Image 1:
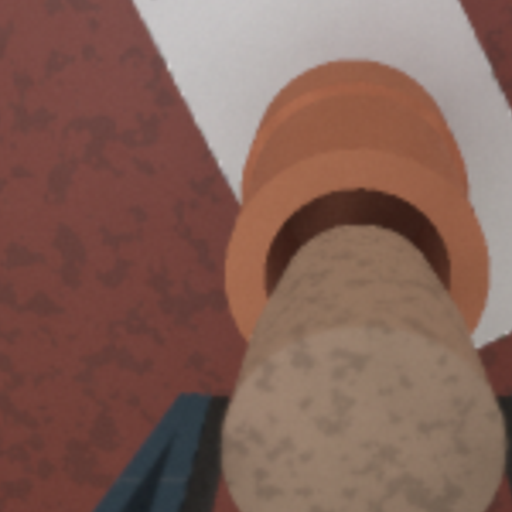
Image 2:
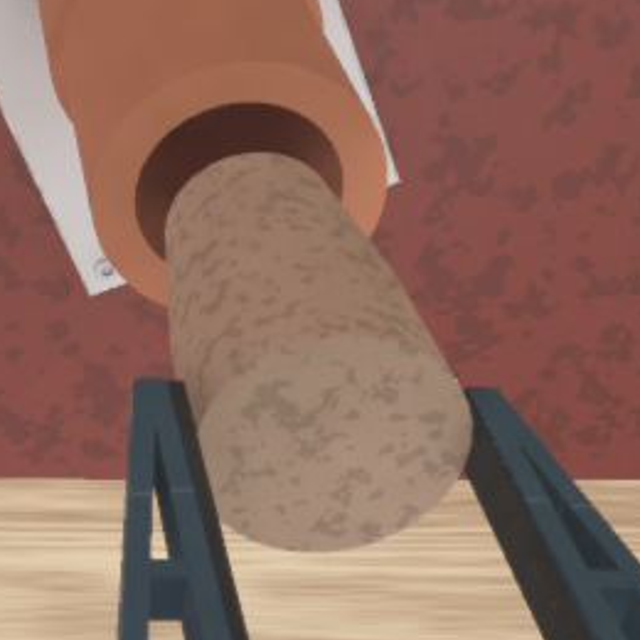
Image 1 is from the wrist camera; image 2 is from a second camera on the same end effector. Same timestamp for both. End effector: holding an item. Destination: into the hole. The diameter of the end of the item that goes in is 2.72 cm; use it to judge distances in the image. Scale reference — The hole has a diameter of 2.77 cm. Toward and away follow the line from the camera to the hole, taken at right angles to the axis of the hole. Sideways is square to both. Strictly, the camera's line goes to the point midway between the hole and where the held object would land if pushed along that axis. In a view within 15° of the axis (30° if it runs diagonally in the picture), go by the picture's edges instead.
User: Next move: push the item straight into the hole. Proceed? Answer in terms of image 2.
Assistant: Yes. It's lined up and straight, so push it straight in.
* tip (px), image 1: (358, 298)
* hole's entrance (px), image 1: (357, 278)
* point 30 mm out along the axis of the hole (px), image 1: (361, 362)
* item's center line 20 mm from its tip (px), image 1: (360, 356)
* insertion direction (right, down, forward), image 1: [0.00, -0.15, 0.99]
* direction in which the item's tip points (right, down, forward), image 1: [0.00, -0.15, 0.99]
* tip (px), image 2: (250, 227)
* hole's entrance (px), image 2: (238, 195)
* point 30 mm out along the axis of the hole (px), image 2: (285, 323)
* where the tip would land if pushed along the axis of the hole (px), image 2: (238, 195)
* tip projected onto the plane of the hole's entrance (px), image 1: (357, 278)
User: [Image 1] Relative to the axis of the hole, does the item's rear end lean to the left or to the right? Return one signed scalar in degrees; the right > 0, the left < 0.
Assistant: 0
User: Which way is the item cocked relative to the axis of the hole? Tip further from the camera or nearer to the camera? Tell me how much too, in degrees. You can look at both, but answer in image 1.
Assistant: 0°
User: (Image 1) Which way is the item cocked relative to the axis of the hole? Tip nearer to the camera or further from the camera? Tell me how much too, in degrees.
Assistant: 0°
